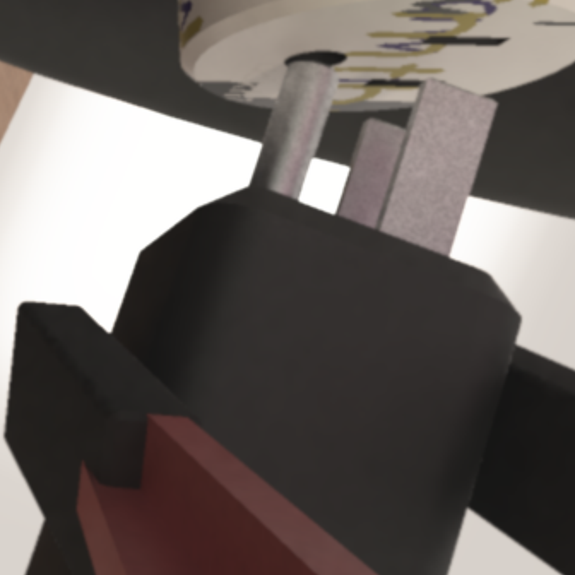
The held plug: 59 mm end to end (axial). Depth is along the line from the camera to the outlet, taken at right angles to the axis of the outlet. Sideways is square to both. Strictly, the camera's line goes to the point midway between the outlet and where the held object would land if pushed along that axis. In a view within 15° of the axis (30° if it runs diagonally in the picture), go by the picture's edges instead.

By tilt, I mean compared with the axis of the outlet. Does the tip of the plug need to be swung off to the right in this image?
No.

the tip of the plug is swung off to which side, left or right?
right

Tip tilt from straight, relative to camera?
9° away from the camera.

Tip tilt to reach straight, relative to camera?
9° toward the camera.

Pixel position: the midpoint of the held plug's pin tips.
x=374, y=90

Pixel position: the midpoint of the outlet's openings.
x=377, y=61

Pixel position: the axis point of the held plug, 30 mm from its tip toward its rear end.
x=278, y=386

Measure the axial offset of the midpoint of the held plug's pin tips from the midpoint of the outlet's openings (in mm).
3 mm

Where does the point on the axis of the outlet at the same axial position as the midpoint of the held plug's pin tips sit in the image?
x=379, y=90

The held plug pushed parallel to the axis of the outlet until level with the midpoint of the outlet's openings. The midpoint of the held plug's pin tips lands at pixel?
x=373, y=62
